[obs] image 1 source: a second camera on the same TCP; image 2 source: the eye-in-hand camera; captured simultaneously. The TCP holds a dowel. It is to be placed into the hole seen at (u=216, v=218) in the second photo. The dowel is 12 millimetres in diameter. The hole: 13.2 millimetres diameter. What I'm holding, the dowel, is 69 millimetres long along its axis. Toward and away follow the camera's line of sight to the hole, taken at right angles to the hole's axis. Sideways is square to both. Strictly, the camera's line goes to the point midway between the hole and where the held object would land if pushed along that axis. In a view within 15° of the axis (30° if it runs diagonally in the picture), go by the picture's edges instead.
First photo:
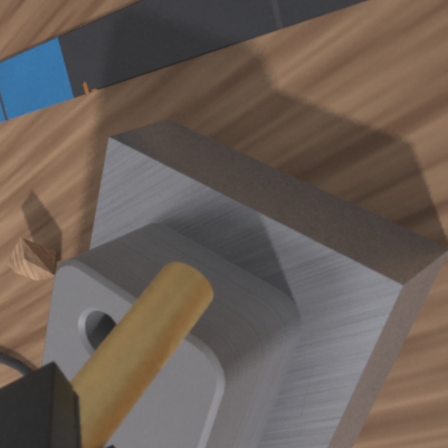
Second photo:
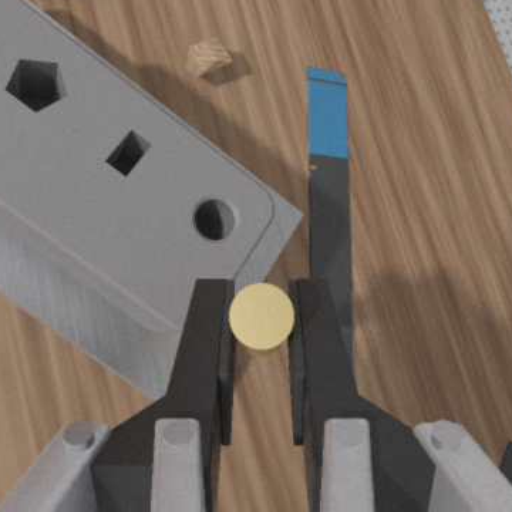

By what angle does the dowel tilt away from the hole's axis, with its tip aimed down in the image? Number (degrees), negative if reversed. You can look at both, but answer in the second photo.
9
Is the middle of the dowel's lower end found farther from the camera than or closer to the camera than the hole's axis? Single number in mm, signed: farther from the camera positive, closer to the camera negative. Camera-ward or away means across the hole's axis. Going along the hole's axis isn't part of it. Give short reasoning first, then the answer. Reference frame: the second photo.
The second photo: tip at [261, 335], hole at [216, 218]
The first photo: tip at [187, 284], hole at [100, 337]
Let g be the gap along the axis, d the offset away from the second photo's camera, and s the offset downward in the second photo
s ≈ 37.6 mm
In the second photo it looks -8.0 mm out along the axis: 0.35 g + 0.9 d - 0.28 s = -8.0
In the first photo it looks -20.9 mm out along the axis: 0.77 g - 0.01 d - 0.64 s = -20.9
Solving: g = 4.1 mm, d = 1.2 mm
Answer: 1.2
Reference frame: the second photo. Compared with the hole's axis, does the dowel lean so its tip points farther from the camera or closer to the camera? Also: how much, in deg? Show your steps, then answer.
Tip at [261, 335]
50 mm back along its center line: [261, 323]
If it were straight, that would be at [343, 332]
The difference has a component of 68.3 px closer to the camera
At about 4.19 px/mm, that's 68.3 / 4.19 = 16.3 mm
Its rear end leans asin(16.3 / 50) = 19° that way, so its tip points farther from the camera
Answer: Farther, 19°
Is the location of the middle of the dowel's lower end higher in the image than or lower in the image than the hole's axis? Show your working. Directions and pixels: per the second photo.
Tip at [261, 335], hole at [216, 218]
Gap along the axis ≈ 3.8 mm
Pushed straight in, it lands at [257, 335]
Its miss has a component of 123.9 px down in the image
Scale that way ≈ 3.29 px/mm
Offset = 123.9 / 3.29 = 37.7 mm
Answer: Lower
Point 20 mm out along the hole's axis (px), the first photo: [42, 369]
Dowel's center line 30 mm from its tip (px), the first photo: [106, 388]
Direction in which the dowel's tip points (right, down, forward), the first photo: [0.60, -0.63, 0.49]
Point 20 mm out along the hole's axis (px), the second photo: [236, 205]
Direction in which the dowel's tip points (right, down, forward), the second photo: [0.01, 0.32, 0.95]
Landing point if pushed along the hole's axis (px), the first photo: [198, 278]
